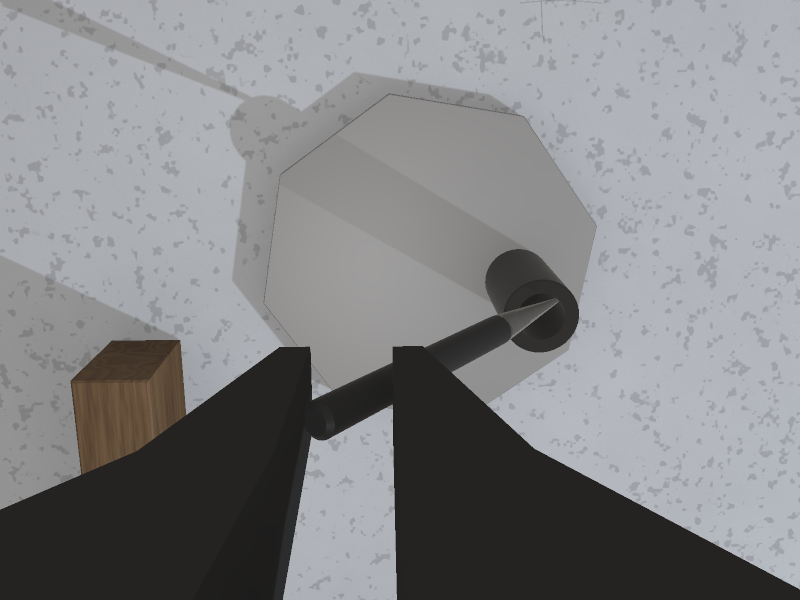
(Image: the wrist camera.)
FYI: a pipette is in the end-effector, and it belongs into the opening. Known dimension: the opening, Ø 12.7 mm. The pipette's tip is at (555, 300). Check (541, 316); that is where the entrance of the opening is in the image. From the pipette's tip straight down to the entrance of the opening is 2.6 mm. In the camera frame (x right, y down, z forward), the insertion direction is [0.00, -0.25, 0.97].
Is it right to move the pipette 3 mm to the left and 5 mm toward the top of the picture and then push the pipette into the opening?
Not yet. That move goes the wrong way. Swing the pipette's tail end 34 degrees to the right, pivoting on its leading end. Shift the pipette 3 mm to the left and 5 mm toward the bottom of the picture. Then slide it straight in.
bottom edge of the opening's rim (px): (540, 339)
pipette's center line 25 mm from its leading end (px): (514, 321)
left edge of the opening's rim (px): (517, 316)
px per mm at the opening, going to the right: 3.8
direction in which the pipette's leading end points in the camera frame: [0.55, -0.19, 0.81]
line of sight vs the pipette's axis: 25 degrees
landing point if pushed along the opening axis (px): (553, 298)
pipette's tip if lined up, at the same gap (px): (543, 319)
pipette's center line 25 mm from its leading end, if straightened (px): (577, 328)
